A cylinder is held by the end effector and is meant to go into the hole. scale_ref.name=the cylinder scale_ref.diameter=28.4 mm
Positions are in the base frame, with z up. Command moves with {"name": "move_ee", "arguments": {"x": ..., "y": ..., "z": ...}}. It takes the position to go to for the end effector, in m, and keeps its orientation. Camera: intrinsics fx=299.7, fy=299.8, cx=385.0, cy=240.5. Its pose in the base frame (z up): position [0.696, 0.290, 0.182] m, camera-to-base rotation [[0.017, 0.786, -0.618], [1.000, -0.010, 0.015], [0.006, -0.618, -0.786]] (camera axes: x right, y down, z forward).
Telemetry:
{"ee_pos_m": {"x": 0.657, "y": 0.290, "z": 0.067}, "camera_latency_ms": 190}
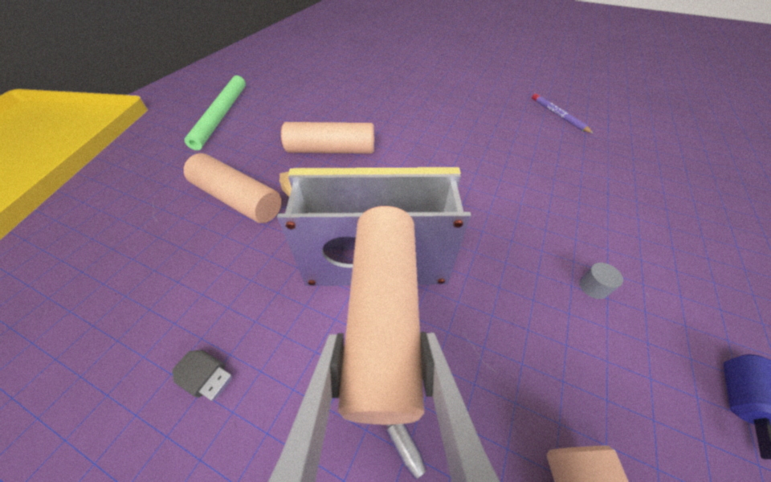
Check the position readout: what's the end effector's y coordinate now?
0.290
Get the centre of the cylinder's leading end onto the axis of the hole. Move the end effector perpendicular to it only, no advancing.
{"name": "move_ee", "arguments": {"x": 0.657, "y": 0.269, "z": 0.040}}
